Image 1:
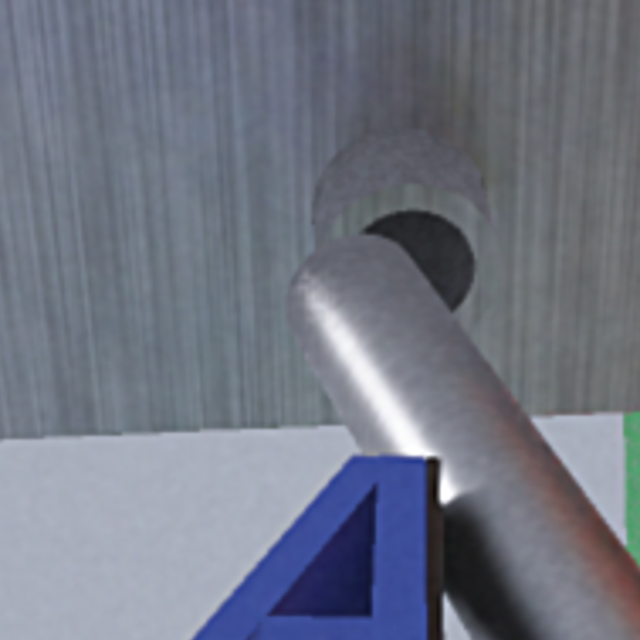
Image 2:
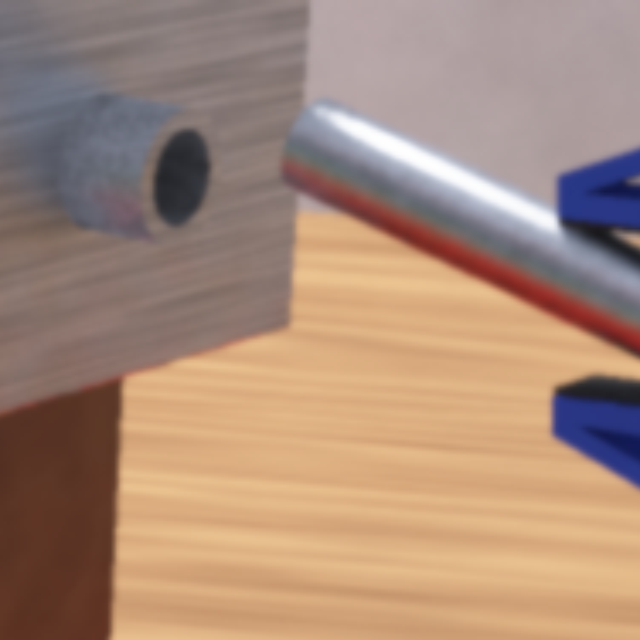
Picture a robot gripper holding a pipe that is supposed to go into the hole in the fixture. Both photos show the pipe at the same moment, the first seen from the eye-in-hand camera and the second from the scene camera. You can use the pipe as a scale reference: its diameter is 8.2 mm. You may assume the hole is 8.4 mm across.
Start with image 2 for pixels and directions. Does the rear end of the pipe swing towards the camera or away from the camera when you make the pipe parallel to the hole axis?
Towards

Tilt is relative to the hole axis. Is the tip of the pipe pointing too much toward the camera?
Yes

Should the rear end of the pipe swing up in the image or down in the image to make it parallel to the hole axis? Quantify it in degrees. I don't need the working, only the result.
13 deg up

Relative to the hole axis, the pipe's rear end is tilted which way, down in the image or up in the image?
Down

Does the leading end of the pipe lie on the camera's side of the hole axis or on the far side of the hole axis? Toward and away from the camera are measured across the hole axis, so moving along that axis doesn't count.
Far side

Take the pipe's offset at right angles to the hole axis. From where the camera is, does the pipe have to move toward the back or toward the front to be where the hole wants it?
front
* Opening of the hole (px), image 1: (409, 270)
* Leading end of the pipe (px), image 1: (353, 299)
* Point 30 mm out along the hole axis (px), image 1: (456, 539)
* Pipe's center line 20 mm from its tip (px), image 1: (468, 474)
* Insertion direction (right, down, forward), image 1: [-0.05, -0.58, 0.81]
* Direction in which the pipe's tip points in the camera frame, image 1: [-0.29, -0.55, 0.79]
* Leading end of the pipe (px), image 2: (309, 143)
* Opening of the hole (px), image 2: (181, 178)
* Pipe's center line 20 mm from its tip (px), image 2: (502, 236)
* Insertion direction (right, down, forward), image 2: [-0.81, -0.27, 0.53]
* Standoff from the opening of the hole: 10 mm
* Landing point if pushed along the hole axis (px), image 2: (209, 123)
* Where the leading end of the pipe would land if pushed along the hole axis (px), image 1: (343, 220)

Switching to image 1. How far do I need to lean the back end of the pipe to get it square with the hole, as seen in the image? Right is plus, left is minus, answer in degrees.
-14°

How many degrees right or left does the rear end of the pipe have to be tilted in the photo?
14° left.

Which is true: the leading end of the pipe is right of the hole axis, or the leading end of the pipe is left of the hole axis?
Left

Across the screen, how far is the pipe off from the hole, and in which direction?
4 mm to the left
